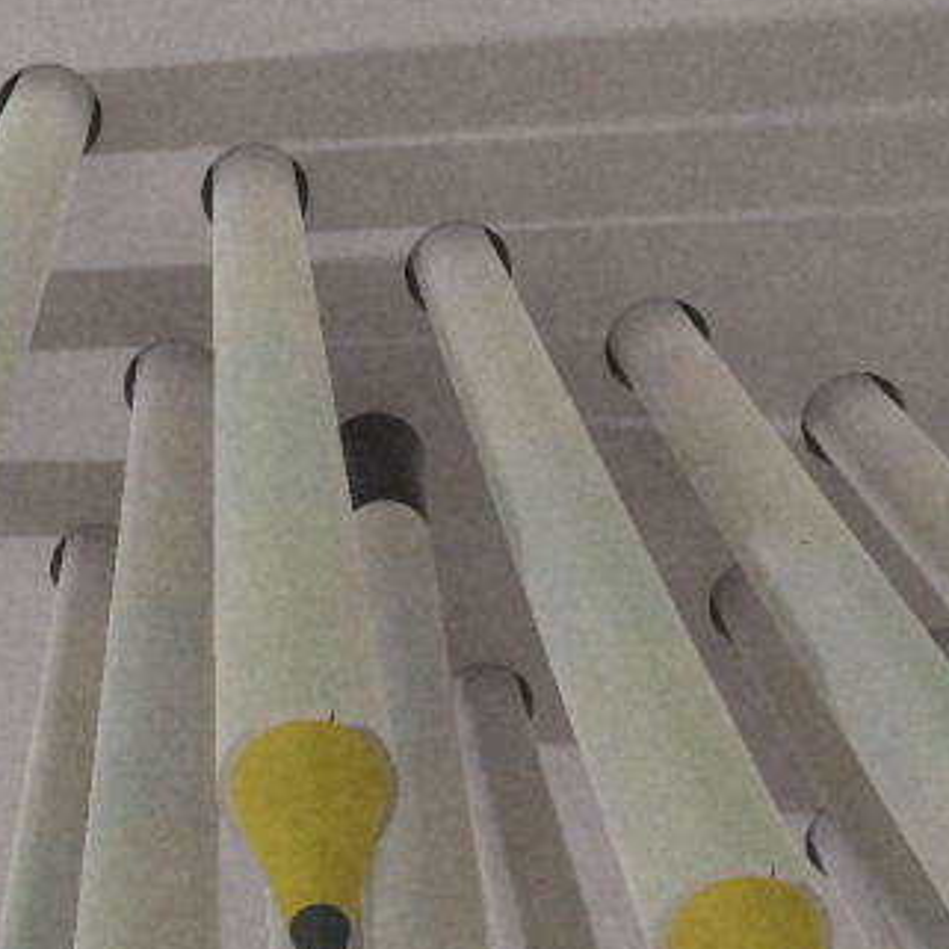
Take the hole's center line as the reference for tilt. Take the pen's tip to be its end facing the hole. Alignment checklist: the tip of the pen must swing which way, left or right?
left
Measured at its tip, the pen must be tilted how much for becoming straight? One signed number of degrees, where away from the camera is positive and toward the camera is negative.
+4°
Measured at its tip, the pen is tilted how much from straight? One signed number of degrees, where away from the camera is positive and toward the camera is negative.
-4°
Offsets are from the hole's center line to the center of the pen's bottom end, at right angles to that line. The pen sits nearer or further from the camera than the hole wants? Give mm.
Nearer, 1.0 mm.
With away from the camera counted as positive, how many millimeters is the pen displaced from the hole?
-1.0 mm
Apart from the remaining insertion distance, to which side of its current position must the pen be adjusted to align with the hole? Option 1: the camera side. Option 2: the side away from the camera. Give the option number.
2
